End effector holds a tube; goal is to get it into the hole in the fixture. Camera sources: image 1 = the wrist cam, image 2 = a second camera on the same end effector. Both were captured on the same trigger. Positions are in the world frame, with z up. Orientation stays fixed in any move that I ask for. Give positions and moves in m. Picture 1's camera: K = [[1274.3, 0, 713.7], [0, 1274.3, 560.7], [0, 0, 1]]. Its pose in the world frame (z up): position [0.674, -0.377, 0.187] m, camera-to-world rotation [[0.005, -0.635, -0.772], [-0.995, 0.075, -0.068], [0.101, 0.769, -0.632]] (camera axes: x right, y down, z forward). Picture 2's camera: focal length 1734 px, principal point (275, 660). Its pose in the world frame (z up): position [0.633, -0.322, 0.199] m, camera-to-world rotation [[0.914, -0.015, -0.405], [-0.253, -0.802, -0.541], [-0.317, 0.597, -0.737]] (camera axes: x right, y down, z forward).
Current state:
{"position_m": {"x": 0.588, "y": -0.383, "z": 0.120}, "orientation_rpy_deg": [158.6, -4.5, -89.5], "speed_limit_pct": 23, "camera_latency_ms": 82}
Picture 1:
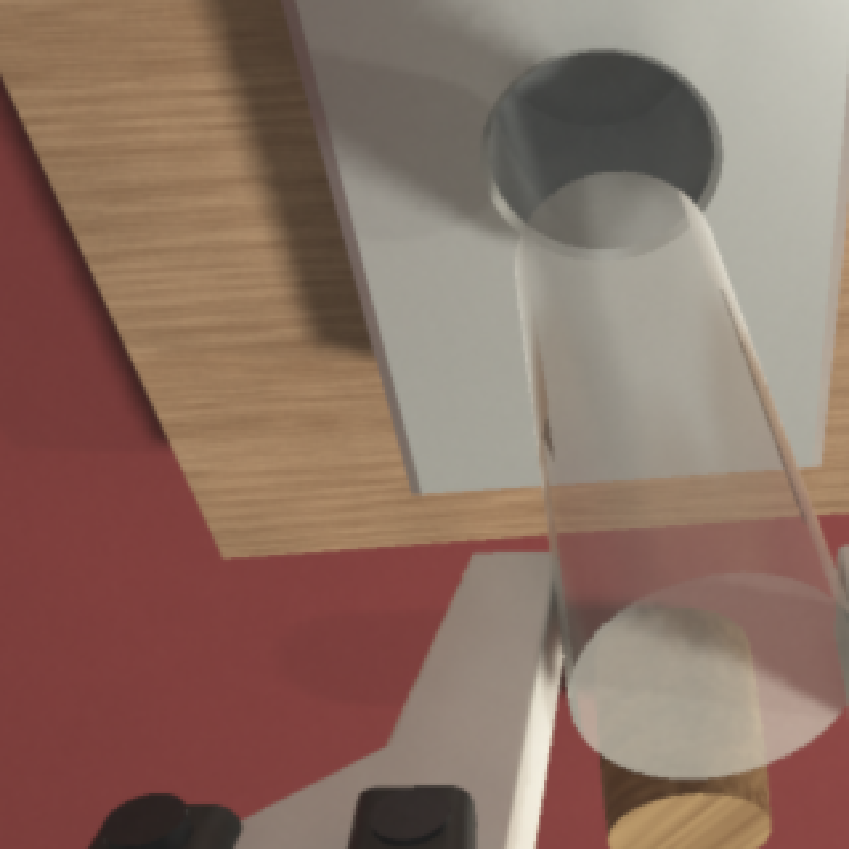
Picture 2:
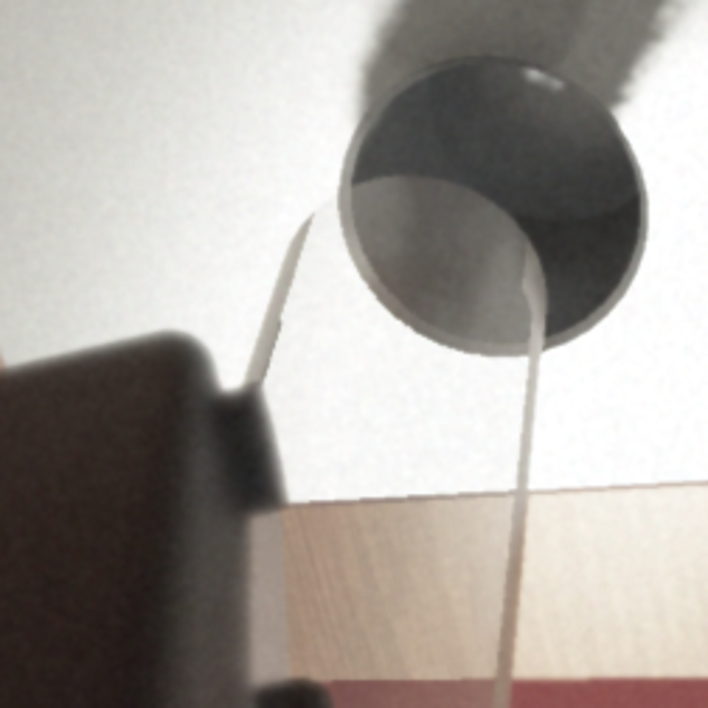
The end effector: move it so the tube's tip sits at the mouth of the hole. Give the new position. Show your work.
Now at {"x": 0.588, "y": -0.383, "z": 0.120}
Move by {"x": 0.003, "y": 0.001, "z": -0.014}
x: 0.588 + 0.003 = 0.591
y: -0.383 + 0.001 = -0.382
z: 0.120 - 0.014 = 0.106
Answer: {"x": 0.591, "y": -0.382, "z": 0.106}
